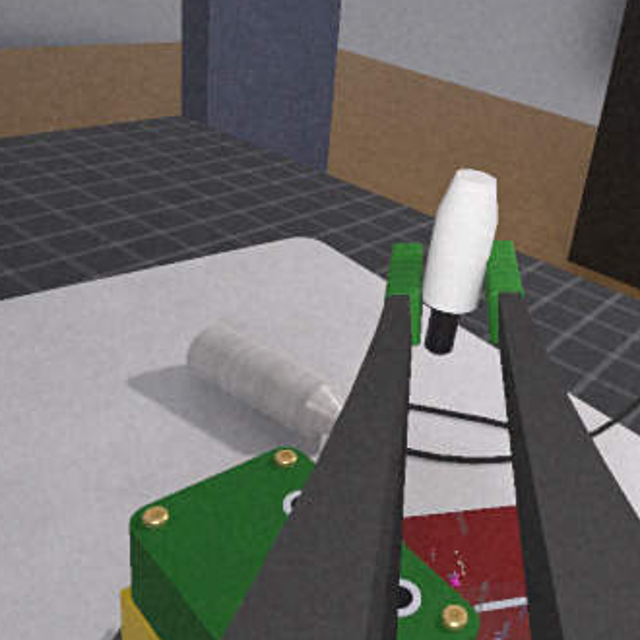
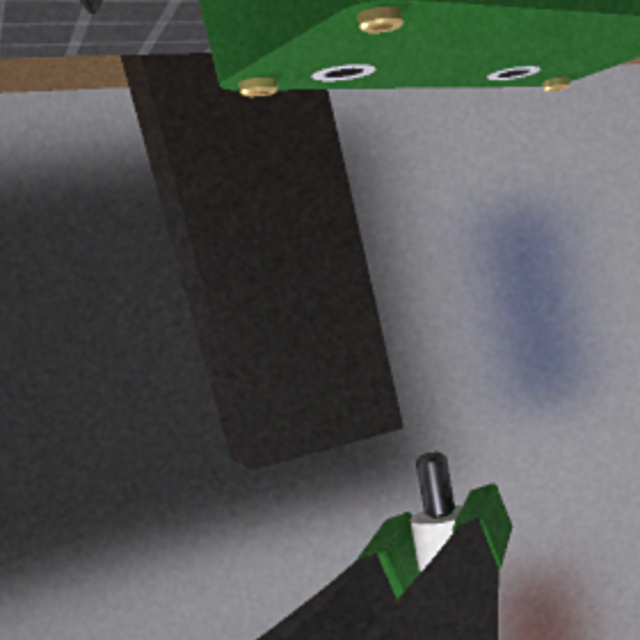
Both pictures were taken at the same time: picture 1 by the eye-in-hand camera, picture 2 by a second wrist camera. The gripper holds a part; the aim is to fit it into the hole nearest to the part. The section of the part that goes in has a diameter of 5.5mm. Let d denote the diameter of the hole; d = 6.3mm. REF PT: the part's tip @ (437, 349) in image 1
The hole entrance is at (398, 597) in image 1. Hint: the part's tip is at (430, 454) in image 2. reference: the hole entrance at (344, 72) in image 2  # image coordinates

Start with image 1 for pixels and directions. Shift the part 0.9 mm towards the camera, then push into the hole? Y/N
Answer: No. Swing the part's back end 2.9° left, pivoting on its leading end. Then make that move, and guide it straight in.
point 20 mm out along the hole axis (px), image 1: (410, 527)
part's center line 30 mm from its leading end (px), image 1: (470, 201)
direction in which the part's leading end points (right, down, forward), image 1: [-0.21, 0.90, 0.39]
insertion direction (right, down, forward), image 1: [-0.16, 0.90, 0.40]
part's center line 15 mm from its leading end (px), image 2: (444, 536)
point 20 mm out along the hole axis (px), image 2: (372, 203)
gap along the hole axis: 62.6 mm
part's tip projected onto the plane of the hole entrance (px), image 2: (347, 73)
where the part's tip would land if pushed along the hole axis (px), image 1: (397, 593)

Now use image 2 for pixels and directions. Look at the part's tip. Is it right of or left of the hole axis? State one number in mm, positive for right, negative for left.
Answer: 0.5
